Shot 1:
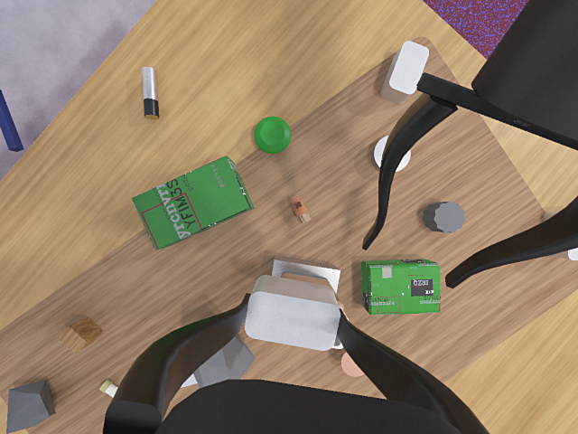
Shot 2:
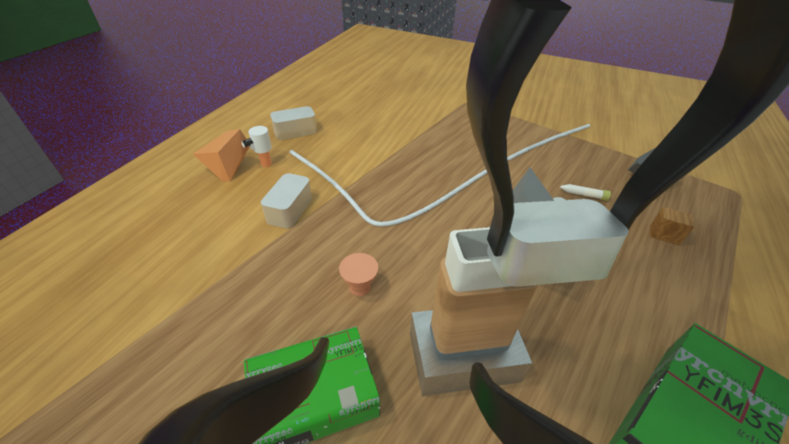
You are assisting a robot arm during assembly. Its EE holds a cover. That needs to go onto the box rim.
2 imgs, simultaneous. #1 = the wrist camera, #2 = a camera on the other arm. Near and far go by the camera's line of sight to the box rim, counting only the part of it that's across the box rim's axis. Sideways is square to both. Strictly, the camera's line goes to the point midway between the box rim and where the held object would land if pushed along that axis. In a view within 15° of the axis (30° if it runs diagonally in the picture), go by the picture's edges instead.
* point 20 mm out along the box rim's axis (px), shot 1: (317, 344)
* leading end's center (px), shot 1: (292, 300)
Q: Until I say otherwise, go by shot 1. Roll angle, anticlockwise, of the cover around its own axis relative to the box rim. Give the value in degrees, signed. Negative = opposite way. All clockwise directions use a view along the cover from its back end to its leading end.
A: 0.0
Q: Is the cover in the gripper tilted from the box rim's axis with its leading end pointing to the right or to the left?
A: right
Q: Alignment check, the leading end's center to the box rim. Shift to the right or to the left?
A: right
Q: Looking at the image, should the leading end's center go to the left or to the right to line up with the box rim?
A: right
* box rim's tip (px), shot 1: (313, 328)
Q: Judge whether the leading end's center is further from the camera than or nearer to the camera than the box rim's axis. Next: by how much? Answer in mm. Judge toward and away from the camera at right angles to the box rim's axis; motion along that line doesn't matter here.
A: nearer, 21.4 mm
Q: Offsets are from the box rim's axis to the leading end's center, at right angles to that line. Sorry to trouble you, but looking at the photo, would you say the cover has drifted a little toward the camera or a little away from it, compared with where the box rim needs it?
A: toward
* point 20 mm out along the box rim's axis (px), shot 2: (506, 212)
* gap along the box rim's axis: 2.6 mm
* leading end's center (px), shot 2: (545, 261)
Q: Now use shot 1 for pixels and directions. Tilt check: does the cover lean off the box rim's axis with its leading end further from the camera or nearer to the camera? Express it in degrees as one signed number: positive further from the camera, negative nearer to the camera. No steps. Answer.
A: -6.9
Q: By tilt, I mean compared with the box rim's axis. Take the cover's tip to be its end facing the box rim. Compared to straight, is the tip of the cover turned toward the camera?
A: Yes
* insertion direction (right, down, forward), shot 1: [-0.01, -0.02, 1.00]
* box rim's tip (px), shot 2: (497, 242)
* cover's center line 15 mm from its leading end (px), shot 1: (292, 312)
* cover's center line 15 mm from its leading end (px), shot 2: (554, 236)
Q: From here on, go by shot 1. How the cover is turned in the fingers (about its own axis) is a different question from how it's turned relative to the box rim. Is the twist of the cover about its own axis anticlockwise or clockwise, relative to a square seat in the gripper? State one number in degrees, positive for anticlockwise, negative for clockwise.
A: 0.1
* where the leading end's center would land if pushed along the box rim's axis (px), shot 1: (292, 299)
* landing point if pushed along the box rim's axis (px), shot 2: (543, 265)
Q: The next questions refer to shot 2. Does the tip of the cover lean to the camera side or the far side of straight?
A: It leans to the camera side, by 7.3°.
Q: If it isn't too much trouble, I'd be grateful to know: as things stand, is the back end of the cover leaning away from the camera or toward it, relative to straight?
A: Away
